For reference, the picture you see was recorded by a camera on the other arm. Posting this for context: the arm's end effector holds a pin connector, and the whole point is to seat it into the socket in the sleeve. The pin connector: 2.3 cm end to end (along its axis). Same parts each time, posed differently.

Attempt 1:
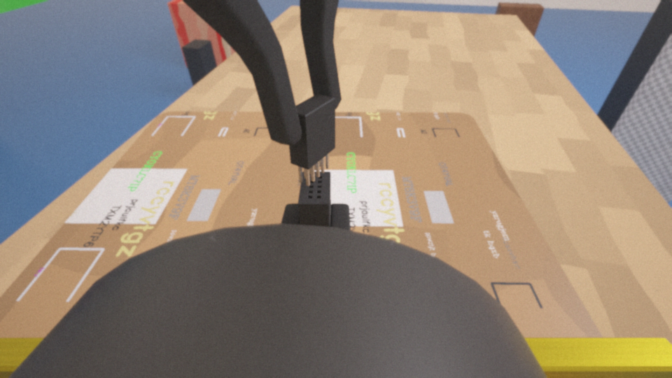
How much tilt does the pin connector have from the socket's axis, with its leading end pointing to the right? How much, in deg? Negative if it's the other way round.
0
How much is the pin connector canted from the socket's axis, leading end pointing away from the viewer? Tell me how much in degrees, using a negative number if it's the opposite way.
0
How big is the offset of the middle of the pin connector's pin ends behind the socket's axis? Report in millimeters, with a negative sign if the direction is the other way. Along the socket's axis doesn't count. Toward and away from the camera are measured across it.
0
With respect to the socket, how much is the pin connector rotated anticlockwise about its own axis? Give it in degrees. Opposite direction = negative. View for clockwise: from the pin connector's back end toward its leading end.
-32
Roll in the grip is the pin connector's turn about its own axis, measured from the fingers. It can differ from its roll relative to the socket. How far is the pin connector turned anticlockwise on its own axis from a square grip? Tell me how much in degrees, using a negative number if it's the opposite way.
-2
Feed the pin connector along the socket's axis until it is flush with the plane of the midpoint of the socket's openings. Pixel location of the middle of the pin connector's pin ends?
[315, 186]
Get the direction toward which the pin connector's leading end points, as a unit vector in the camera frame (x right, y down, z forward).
[0.00, 0.81, 0.58]

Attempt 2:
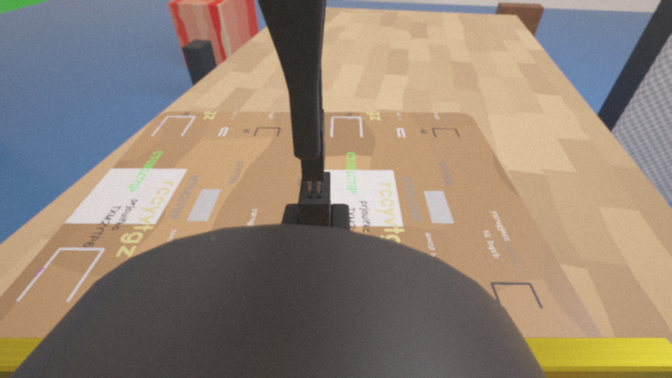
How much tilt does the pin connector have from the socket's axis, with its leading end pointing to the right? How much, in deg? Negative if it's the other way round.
0
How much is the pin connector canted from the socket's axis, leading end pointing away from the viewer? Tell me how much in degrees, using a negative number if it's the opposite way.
0
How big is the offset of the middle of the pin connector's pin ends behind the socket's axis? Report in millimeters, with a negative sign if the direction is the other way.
0
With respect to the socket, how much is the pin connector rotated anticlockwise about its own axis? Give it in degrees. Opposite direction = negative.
0
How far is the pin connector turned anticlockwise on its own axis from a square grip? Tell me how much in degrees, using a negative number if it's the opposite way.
0
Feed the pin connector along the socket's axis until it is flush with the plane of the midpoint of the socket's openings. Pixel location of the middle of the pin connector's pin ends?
[315, 186]
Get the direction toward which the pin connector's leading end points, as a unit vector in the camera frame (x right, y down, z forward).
[0.00, 0.81, 0.58]

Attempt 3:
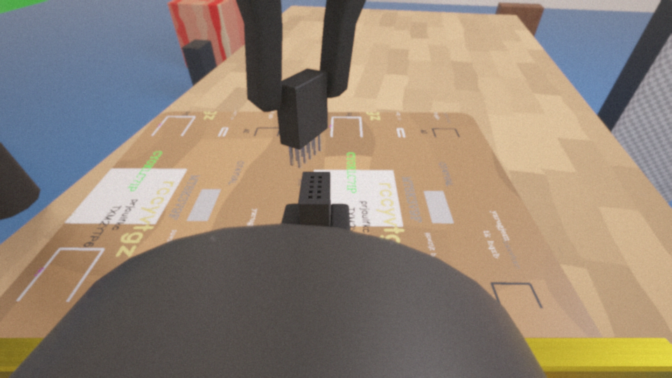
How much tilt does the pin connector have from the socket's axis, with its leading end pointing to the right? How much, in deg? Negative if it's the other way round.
0
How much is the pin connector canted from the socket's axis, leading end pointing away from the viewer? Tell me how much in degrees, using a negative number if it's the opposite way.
0
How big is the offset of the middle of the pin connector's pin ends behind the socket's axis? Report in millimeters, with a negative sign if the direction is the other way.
-3
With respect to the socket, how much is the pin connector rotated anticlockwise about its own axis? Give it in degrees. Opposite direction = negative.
-29
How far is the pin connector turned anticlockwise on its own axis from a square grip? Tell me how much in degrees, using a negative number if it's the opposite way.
19
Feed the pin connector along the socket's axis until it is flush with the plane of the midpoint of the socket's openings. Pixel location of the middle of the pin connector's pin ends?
[308, 192]
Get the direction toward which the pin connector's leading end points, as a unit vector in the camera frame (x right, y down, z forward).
[0.00, 0.81, 0.58]

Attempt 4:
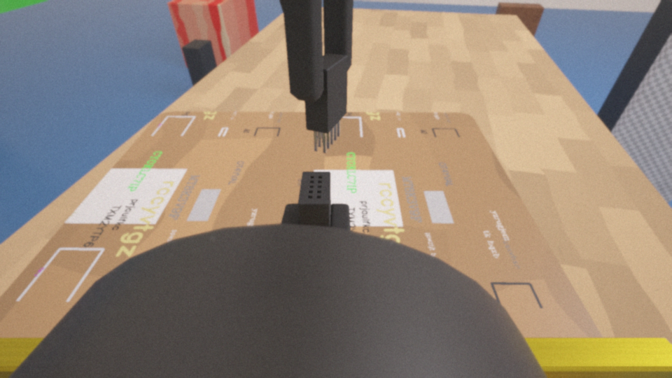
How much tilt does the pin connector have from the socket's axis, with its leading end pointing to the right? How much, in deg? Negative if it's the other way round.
0
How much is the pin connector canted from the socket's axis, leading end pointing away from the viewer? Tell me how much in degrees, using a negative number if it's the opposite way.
-1
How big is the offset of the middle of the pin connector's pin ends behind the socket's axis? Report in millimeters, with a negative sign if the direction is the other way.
0
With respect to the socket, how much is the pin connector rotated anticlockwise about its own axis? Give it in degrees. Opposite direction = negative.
-21
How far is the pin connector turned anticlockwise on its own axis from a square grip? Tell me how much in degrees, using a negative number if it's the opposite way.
-1
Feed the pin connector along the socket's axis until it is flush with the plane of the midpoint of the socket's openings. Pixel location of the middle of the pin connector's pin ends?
[328, 187]
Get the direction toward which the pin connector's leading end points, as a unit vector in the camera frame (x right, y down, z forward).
[0.00, 0.82, 0.57]

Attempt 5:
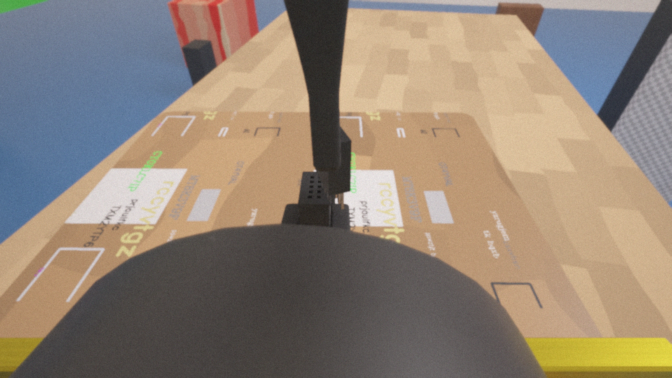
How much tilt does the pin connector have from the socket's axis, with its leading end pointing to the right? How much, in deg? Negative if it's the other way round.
1
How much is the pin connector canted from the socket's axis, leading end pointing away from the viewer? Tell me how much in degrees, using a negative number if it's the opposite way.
0
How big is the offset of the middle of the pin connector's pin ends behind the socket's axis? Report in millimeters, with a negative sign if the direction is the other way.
-6
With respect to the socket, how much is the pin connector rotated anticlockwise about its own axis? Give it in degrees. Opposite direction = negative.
19
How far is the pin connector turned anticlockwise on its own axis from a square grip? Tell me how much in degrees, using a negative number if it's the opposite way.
18
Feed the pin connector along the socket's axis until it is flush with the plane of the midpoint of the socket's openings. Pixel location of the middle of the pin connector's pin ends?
[332, 199]
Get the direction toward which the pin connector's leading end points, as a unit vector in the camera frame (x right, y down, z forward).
[0.01, 0.81, 0.58]

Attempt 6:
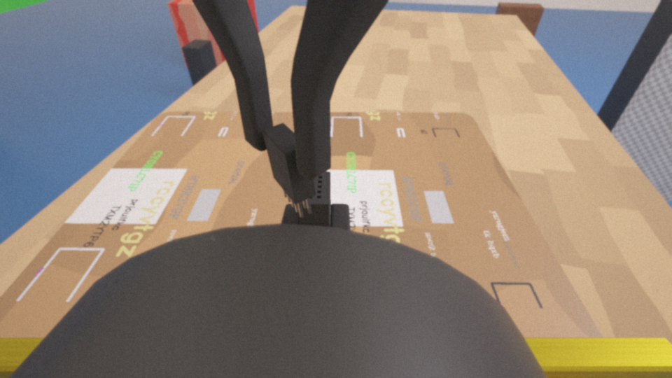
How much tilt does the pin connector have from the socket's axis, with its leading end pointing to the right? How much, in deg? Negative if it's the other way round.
4
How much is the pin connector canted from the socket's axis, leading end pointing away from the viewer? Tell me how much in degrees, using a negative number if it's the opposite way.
3
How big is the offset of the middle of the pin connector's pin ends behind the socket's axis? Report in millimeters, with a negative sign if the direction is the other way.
-8
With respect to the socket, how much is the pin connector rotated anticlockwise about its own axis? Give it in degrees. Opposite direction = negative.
32
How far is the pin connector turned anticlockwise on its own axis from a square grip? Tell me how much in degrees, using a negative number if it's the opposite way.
-15
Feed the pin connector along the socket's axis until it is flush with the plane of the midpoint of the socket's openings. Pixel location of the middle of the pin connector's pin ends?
[297, 205]
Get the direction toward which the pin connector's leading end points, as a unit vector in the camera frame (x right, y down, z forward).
[0.07, 0.77, 0.63]

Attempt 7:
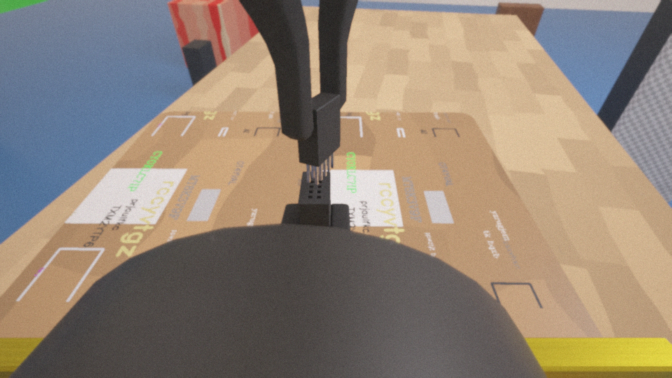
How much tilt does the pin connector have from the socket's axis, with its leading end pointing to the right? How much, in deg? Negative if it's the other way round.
0
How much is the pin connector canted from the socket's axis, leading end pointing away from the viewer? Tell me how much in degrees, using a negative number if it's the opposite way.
-4
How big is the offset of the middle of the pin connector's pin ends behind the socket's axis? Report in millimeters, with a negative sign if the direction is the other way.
-1
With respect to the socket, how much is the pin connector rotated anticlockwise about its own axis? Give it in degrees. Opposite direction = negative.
-25
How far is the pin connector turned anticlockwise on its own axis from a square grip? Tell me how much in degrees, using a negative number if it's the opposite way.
0
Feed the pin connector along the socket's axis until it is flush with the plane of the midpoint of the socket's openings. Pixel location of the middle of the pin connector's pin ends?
[321, 188]
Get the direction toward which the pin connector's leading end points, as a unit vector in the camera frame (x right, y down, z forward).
[0.00, 0.85, 0.53]

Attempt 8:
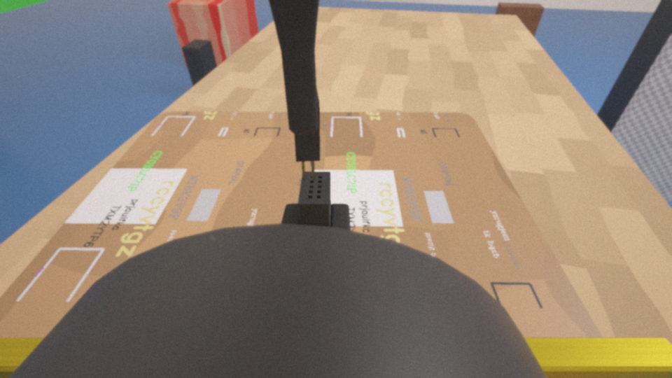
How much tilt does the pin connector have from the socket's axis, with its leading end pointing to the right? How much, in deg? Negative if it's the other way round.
-1
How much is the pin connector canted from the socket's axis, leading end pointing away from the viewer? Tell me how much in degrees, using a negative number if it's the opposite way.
0
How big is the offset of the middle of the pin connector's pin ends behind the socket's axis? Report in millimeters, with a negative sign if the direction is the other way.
-5
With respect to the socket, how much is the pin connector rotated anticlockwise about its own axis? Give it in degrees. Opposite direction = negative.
7
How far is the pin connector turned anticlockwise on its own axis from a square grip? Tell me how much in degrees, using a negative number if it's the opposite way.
0
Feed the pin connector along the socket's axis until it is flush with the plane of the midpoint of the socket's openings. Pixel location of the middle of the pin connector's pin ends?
[309, 197]
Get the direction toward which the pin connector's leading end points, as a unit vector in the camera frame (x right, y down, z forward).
[-0.02, 0.81, 0.58]
